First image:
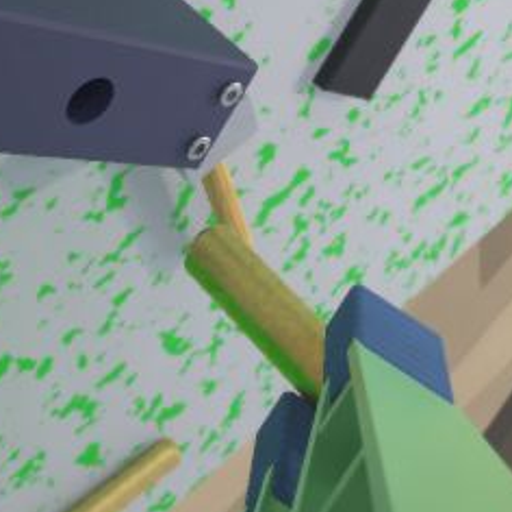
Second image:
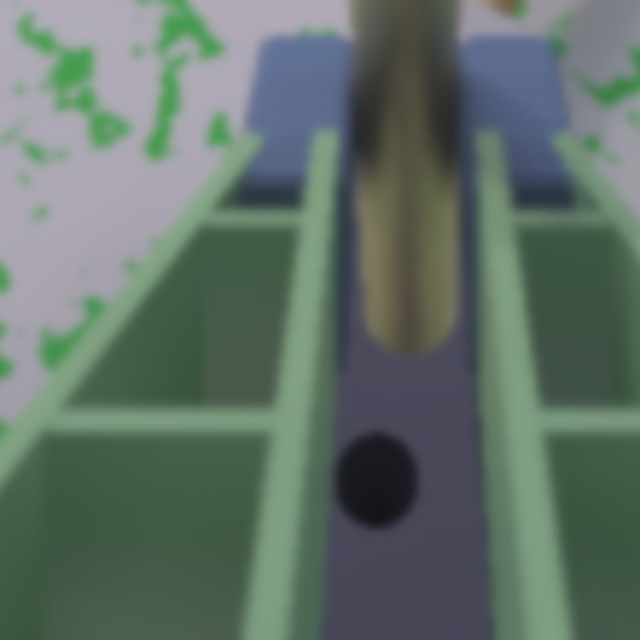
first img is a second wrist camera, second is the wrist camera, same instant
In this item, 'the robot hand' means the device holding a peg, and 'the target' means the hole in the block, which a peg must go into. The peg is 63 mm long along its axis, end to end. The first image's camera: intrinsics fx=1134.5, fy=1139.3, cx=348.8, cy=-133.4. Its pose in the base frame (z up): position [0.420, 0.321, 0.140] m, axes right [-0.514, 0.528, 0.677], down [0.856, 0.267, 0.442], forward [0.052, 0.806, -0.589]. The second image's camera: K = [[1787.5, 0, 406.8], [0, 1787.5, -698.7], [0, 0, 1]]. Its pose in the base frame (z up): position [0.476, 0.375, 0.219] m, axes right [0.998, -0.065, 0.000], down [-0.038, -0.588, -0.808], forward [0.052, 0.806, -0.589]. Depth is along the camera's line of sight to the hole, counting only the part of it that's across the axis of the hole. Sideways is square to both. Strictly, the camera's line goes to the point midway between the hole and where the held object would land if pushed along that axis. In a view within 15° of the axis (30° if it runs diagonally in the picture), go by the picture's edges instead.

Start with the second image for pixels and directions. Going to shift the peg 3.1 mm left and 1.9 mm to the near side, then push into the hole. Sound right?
Yes. It's already straight, so go ahead.
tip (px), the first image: [203, 243]
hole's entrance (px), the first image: [90, 101]
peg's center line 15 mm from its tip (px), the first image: [274, 318]
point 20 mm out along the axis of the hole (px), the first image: [168, 183]
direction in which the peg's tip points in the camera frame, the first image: [-0.68, -0.44, 0.59]
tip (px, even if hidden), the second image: [409, 313]
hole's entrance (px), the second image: [376, 479]
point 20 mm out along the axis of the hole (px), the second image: [374, 383]
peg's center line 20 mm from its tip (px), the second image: [408, 192]
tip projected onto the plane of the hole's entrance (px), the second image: [409, 456]
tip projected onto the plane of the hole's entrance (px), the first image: [87, 120]
